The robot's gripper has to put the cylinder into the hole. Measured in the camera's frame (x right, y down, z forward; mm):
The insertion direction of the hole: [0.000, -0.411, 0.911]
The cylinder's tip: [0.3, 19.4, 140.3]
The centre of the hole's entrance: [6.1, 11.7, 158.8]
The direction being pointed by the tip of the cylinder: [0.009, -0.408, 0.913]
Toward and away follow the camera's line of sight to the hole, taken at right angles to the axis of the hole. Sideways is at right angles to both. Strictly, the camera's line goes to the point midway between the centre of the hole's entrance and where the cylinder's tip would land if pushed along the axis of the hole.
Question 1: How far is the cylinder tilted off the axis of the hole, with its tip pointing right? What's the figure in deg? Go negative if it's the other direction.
1
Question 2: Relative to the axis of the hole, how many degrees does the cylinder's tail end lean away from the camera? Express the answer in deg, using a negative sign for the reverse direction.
0
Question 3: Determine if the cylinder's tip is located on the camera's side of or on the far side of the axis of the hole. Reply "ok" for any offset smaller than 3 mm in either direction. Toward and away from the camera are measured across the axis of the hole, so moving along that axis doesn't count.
ok
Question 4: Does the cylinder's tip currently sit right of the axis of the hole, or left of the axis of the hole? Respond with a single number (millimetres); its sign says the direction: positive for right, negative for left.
-6
